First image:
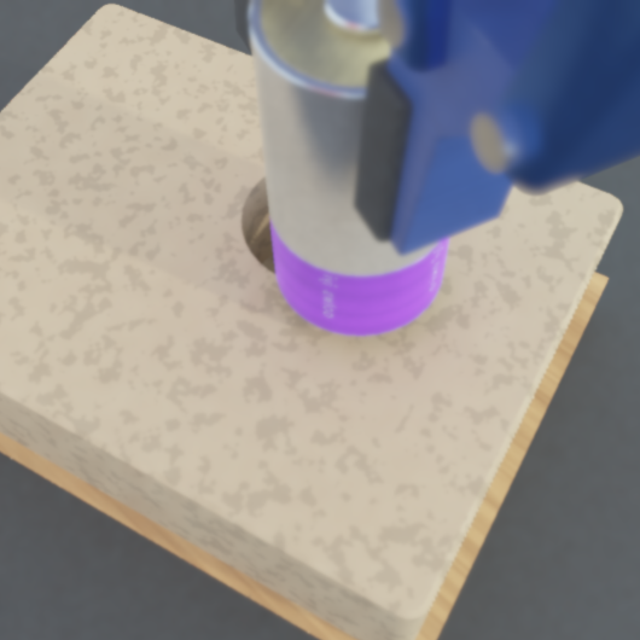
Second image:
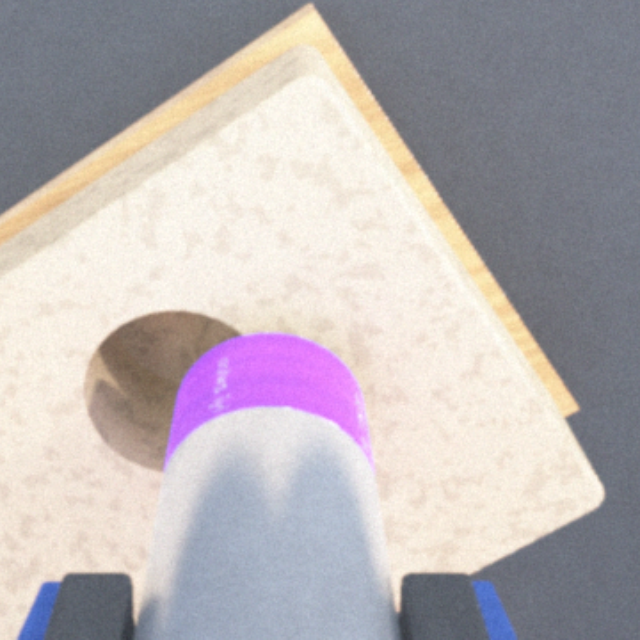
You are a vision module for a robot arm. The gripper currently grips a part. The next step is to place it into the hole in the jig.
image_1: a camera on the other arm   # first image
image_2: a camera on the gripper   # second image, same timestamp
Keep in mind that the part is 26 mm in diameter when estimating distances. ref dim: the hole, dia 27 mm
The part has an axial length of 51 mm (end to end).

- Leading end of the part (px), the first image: (358, 264)
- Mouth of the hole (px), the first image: (321, 219)
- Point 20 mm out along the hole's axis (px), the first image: (324, 136)
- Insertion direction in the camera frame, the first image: [0.05, 0.51, 0.86]
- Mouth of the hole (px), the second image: (177, 394)
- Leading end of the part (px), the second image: (269, 413)
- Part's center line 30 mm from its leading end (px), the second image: (267, 590)
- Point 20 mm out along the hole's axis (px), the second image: (160, 489)
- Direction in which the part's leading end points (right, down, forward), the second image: [0.01, -0.33, 0.94]
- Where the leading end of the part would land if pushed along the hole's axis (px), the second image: (269, 397)
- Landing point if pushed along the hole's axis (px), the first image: (357, 278)

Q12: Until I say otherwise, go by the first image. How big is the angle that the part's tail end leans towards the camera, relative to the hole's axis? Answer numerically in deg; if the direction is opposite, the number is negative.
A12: 1

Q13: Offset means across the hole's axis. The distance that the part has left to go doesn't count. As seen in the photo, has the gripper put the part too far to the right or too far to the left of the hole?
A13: It has put it too far to the right.

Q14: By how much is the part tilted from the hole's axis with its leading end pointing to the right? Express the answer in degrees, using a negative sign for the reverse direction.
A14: 2

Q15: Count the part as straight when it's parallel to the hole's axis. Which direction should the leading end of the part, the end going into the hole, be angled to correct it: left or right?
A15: left

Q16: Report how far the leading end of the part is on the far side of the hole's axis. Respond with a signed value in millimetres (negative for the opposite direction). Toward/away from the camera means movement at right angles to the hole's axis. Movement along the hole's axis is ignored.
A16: -11.6

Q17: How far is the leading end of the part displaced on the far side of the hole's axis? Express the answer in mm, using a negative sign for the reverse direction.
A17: -11.6
